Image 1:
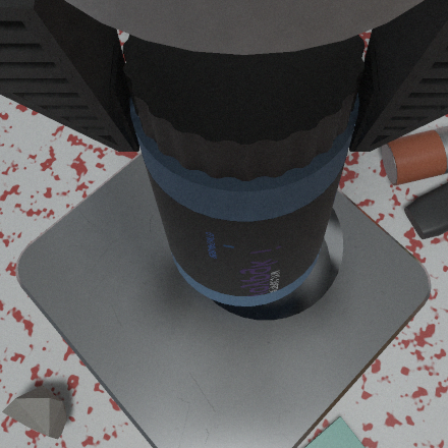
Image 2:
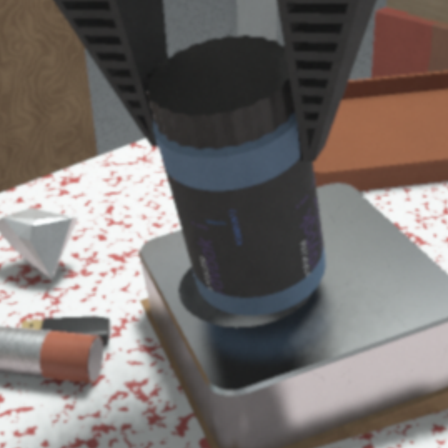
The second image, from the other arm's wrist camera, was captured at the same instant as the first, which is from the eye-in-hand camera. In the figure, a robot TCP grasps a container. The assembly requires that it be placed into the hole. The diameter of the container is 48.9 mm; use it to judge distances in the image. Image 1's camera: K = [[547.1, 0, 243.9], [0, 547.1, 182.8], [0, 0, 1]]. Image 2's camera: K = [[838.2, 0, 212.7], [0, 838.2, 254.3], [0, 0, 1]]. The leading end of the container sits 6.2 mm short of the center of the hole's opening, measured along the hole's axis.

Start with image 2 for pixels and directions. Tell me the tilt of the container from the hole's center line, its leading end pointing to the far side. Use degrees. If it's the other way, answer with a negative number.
7

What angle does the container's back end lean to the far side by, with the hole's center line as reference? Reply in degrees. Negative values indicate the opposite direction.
-7

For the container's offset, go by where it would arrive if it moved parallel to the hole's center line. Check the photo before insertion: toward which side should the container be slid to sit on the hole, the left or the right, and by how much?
The left, 6 mm

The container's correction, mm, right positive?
-6 mm

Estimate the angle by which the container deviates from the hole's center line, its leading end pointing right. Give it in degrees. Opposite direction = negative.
3

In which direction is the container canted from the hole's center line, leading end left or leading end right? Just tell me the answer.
right

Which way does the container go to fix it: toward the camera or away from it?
Away from the camera, 3 mm.
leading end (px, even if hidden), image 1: (245, 235)
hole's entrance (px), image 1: (264, 240)
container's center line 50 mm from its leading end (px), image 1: (244, 148)
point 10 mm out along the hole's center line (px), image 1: (265, 231)
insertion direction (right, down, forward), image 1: [0.00, 0.38, 0.92]
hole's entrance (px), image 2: (246, 282)
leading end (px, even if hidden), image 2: (261, 271)
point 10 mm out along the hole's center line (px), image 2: (243, 260)
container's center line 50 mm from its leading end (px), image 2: (238, 163)
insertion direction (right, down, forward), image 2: [0.13, 0.82, 0.56]
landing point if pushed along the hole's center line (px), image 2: (262, 284)
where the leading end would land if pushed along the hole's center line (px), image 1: (245, 240)
